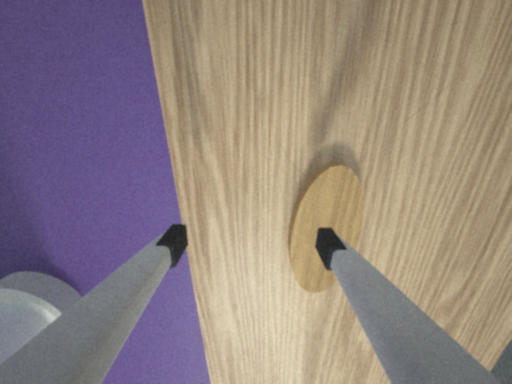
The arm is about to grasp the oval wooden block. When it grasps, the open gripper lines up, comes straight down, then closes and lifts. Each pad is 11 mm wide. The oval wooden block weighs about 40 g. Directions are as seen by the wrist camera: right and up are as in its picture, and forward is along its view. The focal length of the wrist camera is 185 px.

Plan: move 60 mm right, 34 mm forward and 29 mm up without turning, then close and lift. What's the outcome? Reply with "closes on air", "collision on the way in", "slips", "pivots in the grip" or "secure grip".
secure grip

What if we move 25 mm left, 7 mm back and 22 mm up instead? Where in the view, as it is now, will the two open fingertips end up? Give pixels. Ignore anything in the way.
(136, 197) and (274, 201)

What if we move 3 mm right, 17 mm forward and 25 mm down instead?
(200, 265) and (311, 267)

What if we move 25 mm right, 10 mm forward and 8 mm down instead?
(232, 243) and (349, 246)

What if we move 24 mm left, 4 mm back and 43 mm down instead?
(143, 312) and (277, 314)

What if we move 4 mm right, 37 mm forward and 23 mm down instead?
(209, 253) and (305, 255)
